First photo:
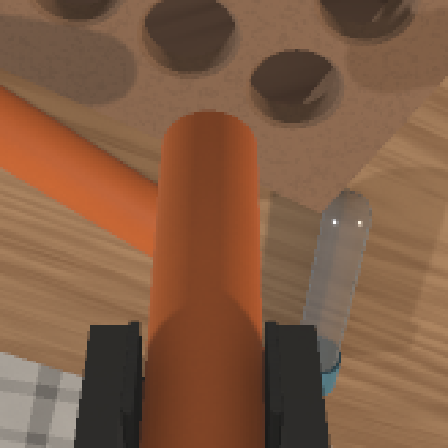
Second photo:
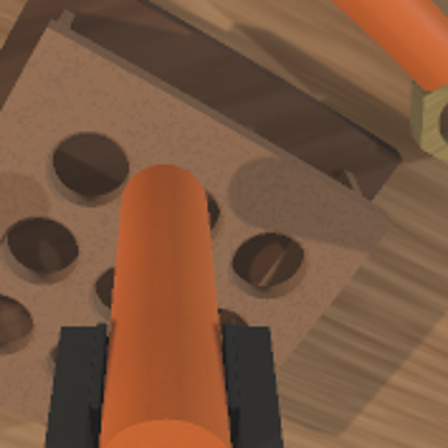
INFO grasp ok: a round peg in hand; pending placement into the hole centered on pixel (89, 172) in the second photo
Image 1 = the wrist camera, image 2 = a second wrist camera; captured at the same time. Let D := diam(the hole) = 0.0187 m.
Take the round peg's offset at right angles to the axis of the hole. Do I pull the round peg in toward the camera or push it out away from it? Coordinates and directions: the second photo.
Push it out away from the camera, 3 mm.
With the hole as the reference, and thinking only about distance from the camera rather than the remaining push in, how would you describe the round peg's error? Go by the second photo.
Closer to the camera than the target
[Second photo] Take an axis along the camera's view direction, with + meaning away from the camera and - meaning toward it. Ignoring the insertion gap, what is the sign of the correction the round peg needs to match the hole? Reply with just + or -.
+
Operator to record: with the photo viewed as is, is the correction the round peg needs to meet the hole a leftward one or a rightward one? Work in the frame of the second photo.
Leftward
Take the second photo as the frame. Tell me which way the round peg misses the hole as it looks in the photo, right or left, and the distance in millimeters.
Right, 17 millimeters
